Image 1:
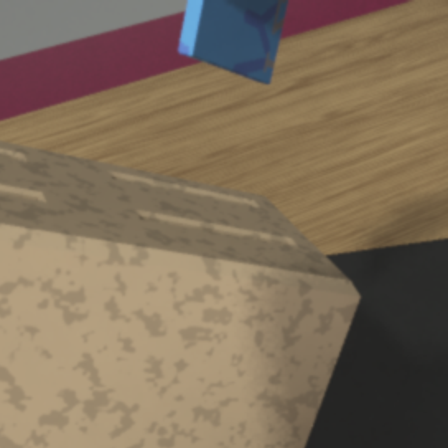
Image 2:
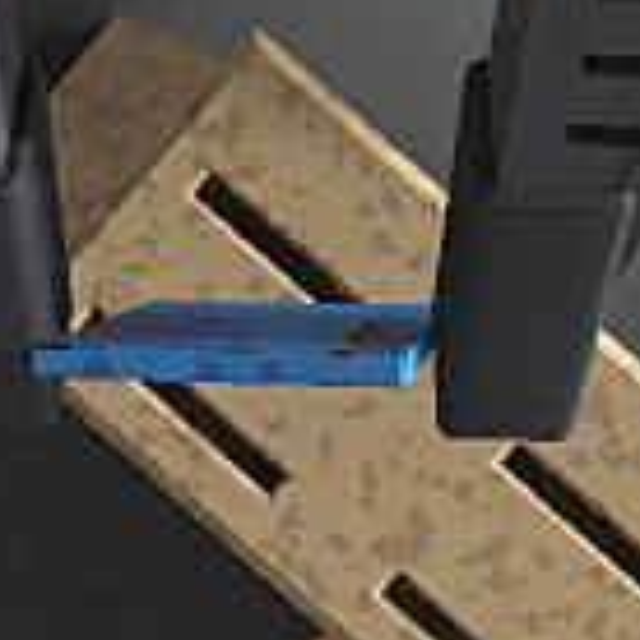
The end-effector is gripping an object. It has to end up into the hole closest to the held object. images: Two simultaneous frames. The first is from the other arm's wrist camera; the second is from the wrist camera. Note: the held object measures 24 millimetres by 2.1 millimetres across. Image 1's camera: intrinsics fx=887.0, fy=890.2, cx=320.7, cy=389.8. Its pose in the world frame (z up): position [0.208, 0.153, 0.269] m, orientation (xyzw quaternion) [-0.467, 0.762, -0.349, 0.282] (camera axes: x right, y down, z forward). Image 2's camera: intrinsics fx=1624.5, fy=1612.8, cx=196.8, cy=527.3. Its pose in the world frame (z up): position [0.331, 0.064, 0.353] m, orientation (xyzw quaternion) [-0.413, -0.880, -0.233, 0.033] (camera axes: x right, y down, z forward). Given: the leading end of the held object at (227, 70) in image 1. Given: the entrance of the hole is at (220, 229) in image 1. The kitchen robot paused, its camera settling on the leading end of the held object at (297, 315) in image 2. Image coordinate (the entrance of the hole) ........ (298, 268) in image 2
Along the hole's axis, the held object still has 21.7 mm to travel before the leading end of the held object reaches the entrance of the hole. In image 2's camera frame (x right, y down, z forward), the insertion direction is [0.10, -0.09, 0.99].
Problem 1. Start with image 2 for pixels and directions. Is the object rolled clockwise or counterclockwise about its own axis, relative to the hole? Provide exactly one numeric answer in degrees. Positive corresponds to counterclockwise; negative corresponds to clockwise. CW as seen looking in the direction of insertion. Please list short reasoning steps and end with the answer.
Across its leading end, its midline runs from (297, 328) to (298, 302)
Matched to the hole, that would run from (289, 324) to (306, 305)
So it's rolled about 40° counterclockwise
So: 40

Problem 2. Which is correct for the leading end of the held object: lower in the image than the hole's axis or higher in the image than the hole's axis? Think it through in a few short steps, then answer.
Leading end at (297, 315), hole at (298, 268)
Gap along the axis ≈ 21.7 mm
Pushed straight in, it lands at (306, 323)
Its miss has a component of 55.5 px down in the image
Scale that way ≈ 10.6 px/mm
Offset = 55.5 / 10.6 = 5.2 mm
So: Lower

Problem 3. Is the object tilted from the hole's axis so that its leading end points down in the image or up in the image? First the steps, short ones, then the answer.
Leading end at (297, 315)
30 mm back along its center line: (219, 362)
If it were straight, that would be at (280, 297)
The difference has a component of 64.8 px down in the image
At about 15.76 px/mm, that's 64.8 / 15.76 = 4.1 mm
Its rear end leans asin(4.1 / 30) = 8° that way, so its leading end points up in the image
So: Up

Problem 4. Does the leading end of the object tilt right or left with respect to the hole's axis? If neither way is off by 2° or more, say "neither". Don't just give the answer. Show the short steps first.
Leading end at (297, 315)
30 mm back along its center line: (219, 362)
If it were straight, that would be at (280, 297)
The difference has a component of 61.0 px left
At about 15.73 px/mm, that's 61.0 / 15.73 = 3.9 mm
Its rear end leans asin(3.9 / 30) = 7° that way, so its leading end points right
So: Right
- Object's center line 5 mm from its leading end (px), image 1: (235, 33)
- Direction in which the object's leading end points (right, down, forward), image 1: [-0.24, 0.94, 0.26]
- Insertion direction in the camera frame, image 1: [-0.32, 0.85, 0.41]
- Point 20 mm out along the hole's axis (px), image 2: (289, 252)
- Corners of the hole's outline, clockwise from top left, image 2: (210, 172), (405, 343), (386, 364), (191, 193)
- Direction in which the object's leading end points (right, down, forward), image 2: [0.23, -0.23, 0.95]
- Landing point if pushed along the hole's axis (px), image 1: (188, 216)
